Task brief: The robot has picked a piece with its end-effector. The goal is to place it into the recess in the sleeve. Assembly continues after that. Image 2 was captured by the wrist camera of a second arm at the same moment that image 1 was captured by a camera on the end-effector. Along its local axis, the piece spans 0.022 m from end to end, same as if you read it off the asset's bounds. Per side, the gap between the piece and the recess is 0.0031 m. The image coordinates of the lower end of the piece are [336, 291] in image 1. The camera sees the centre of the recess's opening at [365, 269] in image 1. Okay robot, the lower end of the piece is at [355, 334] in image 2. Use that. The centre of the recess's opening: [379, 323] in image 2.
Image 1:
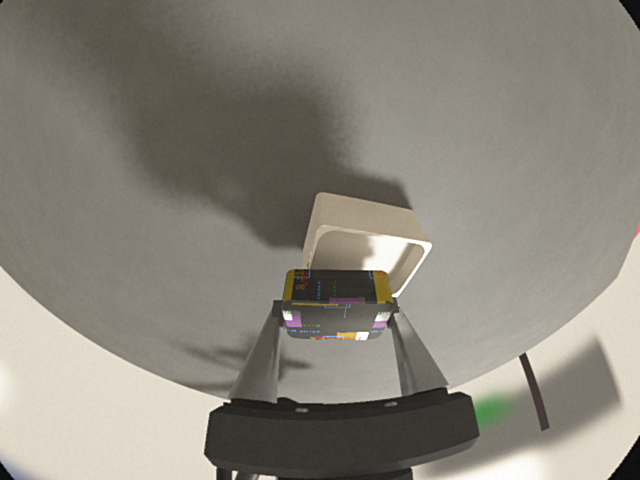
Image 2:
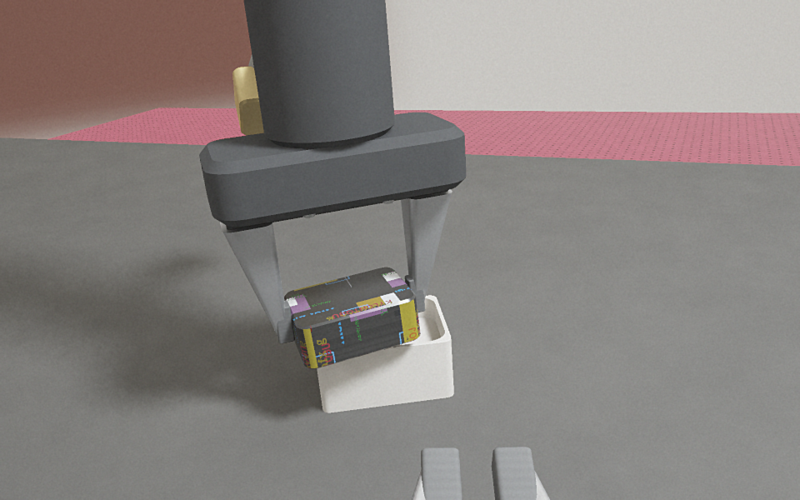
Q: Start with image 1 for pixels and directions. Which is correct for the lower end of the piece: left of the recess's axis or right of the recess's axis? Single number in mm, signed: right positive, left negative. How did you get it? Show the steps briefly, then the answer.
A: Leading end at [336, 291], recess at [365, 269]
Gap along the axis ≈ 4.8 mm
Pushed straight in, it lands at [335, 285]
Its miss has a component of 32.0 px left
Scale that way ≈ 1.7 px/mm
Offset = 32.0 / 1.7 = 18.8 mm
Final answer: -18.8
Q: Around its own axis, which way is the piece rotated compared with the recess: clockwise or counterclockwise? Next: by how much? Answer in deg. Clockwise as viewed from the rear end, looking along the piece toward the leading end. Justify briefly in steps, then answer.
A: Across its leading end, its midline runs from [290, 290] to [380, 291]
Matched to the recess, that would run from [290, 284] to [378, 297]
So it's rolled about 12° counterclockwise
Final answer: counterclockwise, 12°
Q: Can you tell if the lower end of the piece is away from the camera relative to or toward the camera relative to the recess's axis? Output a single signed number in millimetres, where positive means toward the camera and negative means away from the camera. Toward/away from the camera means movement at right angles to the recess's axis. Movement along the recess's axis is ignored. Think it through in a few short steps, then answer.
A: Image 1: leading end at [336, 291], recess at [365, 269]
Image 2: leading end at [355, 334], recess at [379, 323]
Let g be the gap along the axis, d the offset away from image 1's camera, and s the offset to the right in image 1
s ≈ -18.9 mm
In image 1 it looks 9.8 mm out along the axis: 0.76 g + 0.65 d + 0.06 s = 9.8
In image 2 it looks -4.3 mm out along the axis: 0.88 g - 0.43 d + 0.2 s = -4.3
Solving: g = 4.9 mm, d = 11.1 mm
Final answer: -11.1
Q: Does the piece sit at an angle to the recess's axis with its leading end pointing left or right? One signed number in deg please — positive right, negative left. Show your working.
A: Leading end at [336, 291]
20 mm back along its center line: [336, 321]
If it were straight, that would be at [338, 320]
The difference has a component of 1.8 px left
At about 1.84 px/mm, that's 1.8 / 1.84 = 1.0 mm
Its rear end leans asin(1.0 / 20) = 3° that way, so its leading end points right
Final answer: 3
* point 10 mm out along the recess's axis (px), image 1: [368, 282]
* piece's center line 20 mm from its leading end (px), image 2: [348, 298]
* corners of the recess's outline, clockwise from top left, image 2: [318, 309], [432, 296], [448, 338], [318, 355]
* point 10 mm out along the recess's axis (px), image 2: [377, 306]
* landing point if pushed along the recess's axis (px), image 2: [356, 343]
